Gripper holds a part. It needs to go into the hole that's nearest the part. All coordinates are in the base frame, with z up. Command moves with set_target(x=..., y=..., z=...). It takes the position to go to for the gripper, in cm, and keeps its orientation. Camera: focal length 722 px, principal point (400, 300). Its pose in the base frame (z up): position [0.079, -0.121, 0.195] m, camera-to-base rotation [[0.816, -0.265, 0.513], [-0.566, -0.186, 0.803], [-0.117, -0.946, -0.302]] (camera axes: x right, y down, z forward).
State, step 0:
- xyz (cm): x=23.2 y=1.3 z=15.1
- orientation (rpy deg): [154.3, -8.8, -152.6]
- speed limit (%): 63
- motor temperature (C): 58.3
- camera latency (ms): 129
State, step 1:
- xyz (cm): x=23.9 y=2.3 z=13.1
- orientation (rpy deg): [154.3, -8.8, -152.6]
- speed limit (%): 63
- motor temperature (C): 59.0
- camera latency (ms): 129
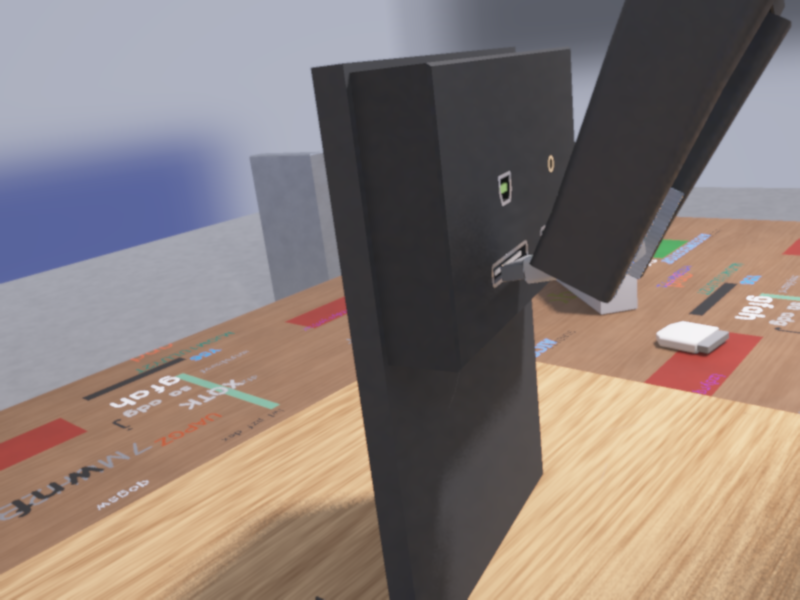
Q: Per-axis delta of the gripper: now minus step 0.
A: x=0.7 y=1.0 z=-2.0

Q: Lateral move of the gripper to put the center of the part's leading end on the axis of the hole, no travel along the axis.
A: set_target(x=24.4, y=2.5, z=13.1)
